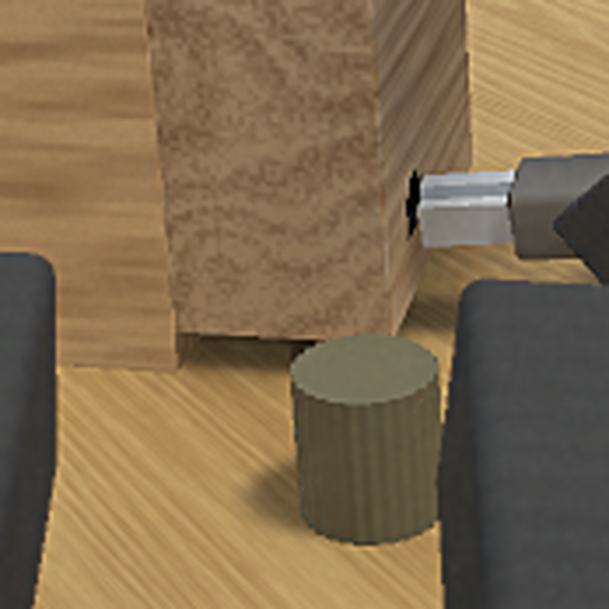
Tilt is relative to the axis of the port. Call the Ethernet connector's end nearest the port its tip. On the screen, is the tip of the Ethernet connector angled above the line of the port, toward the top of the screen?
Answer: No
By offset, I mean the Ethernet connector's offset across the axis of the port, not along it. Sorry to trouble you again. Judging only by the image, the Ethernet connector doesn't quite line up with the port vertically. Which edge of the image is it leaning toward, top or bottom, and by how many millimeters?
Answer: Bottom, 0.9 mm
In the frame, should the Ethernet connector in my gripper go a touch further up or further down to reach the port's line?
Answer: up
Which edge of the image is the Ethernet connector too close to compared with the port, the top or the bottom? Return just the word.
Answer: bottom
